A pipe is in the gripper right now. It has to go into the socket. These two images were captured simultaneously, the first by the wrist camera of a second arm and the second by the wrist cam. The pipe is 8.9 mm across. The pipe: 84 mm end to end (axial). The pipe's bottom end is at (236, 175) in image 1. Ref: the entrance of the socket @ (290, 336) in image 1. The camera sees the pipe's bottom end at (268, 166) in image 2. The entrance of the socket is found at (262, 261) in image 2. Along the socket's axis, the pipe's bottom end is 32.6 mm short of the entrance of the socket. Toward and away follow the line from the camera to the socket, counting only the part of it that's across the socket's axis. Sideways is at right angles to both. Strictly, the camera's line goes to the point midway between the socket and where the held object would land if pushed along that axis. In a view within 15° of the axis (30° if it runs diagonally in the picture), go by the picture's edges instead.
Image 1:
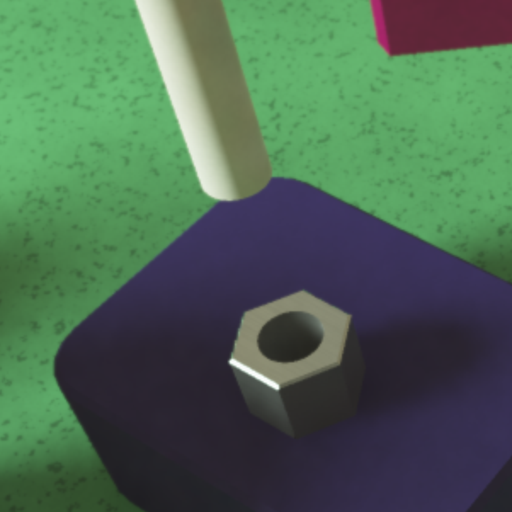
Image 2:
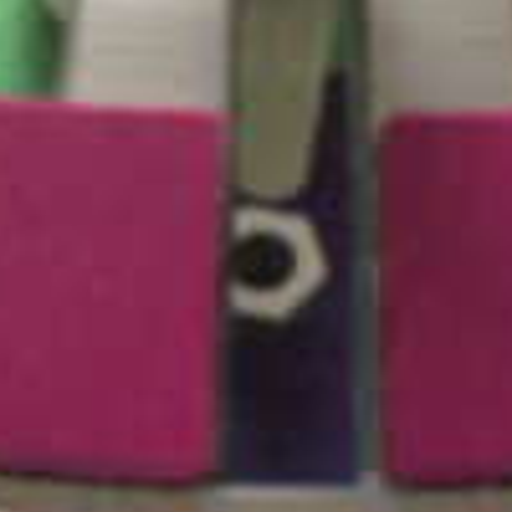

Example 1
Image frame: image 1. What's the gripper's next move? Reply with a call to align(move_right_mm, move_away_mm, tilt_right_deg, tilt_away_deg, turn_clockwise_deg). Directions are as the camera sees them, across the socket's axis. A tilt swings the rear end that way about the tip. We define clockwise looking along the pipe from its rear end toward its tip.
align(-0.1, -0.2, 0, -2, 0)
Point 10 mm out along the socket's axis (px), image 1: (275, 292)
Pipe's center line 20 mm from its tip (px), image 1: (195, 49)
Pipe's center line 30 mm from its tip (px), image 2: (283, 41)
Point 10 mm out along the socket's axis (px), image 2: (263, 235)
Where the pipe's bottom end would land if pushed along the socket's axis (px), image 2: (263, 261)
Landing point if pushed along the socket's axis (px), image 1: (291, 335)
